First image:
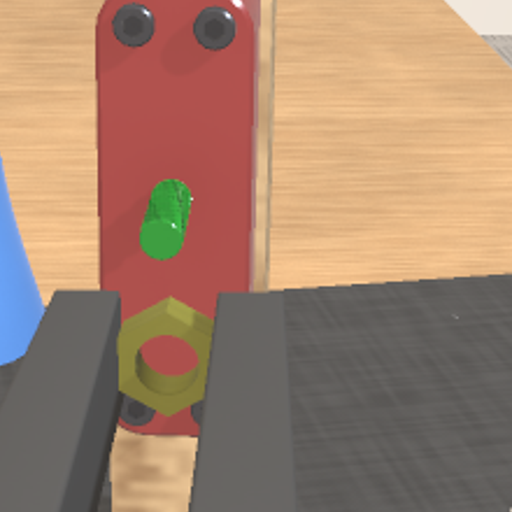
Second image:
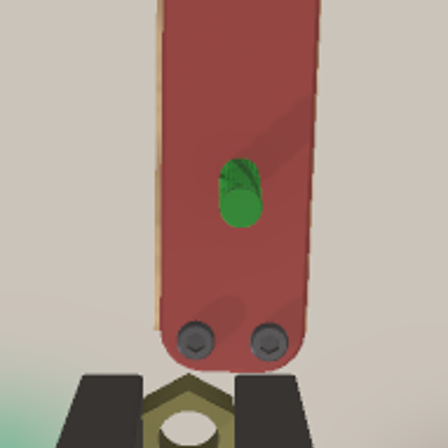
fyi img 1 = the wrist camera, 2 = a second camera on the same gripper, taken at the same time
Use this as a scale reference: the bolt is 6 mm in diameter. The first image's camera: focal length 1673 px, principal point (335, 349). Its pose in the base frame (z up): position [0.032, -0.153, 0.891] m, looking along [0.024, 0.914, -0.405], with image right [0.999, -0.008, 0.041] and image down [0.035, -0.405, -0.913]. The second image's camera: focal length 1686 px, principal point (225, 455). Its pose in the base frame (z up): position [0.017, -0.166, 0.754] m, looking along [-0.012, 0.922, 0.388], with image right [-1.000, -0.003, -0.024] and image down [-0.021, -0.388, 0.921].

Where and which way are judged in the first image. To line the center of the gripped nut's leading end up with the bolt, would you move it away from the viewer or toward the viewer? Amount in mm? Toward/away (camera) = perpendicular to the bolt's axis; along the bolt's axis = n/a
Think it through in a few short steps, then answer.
The first image: leading end at (171, 346), bolt at (160, 240)
The second image: leading end at (189, 419), bolt at (240, 207)
Let g be the gap along the axis, d the offset away from the first image's camera, and s the offset to the right in the first image
s ≈ 4.0 mm
In the first image it looks 10.2 mm out along the axis: 0.36 g + 0.93 d - 0.02 s = 10.2
In the second image it looks 22.3 mm out along the axis: 0.25 g - 0.93 d - 0.27 s = 22.3
Solving: g = 55.2 mm, d = -10.3 mm
Answer: 10.3 mm away
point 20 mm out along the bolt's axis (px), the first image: (146, 296)
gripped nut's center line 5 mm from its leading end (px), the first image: (167, 365)
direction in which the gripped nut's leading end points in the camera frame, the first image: [0.00, -0.36, 0.93]
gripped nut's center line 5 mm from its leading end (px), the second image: (188, 438)
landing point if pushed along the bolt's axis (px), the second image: (195, 271)
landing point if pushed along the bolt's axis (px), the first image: (206, 177)
